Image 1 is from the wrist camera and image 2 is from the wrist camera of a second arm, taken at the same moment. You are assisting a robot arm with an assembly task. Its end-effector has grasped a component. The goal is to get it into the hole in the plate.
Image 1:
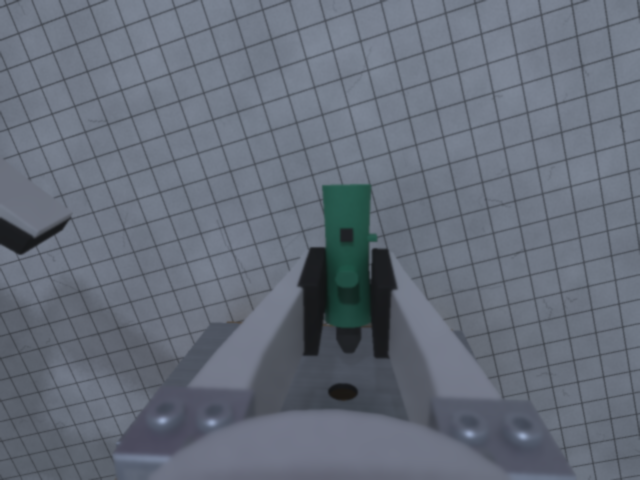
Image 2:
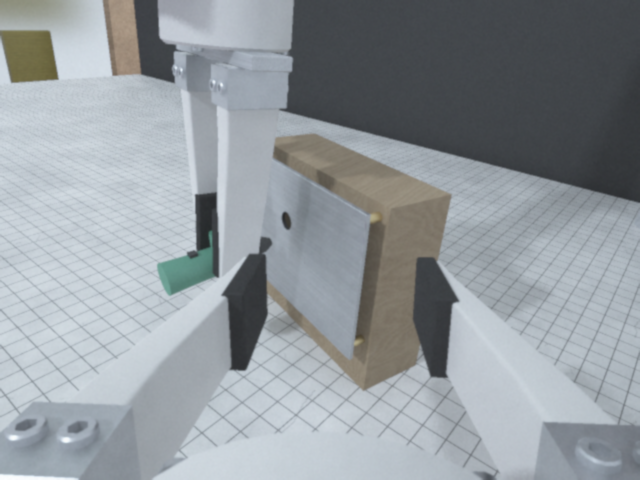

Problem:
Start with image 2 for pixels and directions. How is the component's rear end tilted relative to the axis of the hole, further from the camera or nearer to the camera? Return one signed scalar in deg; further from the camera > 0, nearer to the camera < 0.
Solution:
2

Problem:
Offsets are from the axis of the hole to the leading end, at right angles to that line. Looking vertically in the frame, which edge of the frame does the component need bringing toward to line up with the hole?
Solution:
The top edge

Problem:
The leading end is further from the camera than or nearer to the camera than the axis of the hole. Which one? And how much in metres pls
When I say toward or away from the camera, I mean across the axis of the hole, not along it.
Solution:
0.008 m further
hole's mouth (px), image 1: (343, 391)
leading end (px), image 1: (348, 351)
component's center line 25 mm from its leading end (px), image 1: (348, 289)
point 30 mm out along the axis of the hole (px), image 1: (343, 316)
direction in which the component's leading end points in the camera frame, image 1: [0.02, 0.99, 0.14]
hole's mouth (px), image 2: (286, 220)
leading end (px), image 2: (270, 241)
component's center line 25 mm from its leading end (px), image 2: (232, 255)
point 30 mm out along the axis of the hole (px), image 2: (240, 230)
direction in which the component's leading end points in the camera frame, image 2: [0.81, -0.31, 0.50]
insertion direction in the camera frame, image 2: [0.82, -0.21, 0.53]
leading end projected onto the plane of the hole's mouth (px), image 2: (284, 238)
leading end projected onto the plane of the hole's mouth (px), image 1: (348, 373)
